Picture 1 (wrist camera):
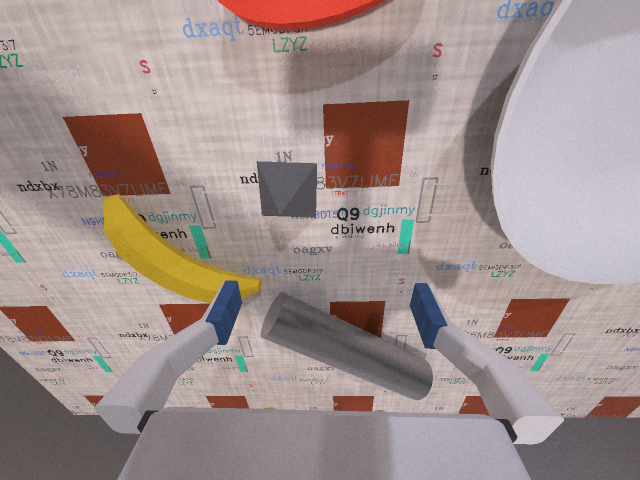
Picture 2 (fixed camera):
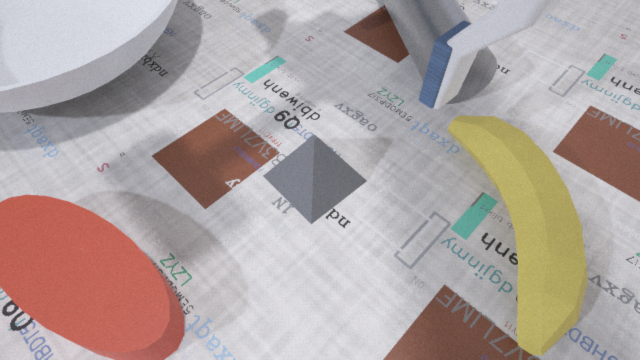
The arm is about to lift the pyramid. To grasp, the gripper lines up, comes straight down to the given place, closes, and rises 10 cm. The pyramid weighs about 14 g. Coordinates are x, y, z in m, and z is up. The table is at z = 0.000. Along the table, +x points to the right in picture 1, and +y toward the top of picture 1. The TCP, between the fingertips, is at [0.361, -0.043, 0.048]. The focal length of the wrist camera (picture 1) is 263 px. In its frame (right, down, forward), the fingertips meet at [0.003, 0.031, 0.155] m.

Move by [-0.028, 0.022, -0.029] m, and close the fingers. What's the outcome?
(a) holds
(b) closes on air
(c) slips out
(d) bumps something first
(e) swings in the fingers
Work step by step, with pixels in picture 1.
Open fingertips: [204, 234] and [361, 235]
Their height above the table: 0.019 m
Way in: clear.
Between the pads: nothing. They close 0.006 m to the side of it.
Answer: b
